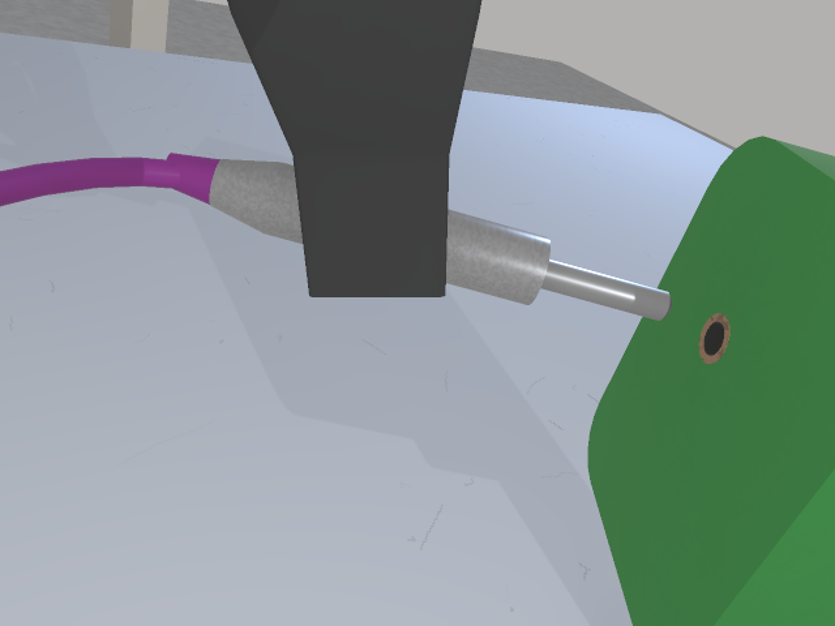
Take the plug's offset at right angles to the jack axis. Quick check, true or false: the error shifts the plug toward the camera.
True
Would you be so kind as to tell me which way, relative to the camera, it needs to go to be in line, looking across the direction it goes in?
Away from the camera
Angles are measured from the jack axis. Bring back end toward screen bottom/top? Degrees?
Toward screen bottom, 2°
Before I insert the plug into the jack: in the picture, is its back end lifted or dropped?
Lifted
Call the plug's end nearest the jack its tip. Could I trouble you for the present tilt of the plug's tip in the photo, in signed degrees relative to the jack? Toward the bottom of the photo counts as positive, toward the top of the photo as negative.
+2°
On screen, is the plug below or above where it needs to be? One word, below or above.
above
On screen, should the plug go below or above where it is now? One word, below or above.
below
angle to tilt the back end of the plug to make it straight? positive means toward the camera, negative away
+2°
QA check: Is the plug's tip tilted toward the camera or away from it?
The tip is tilted 2° toward the camera.
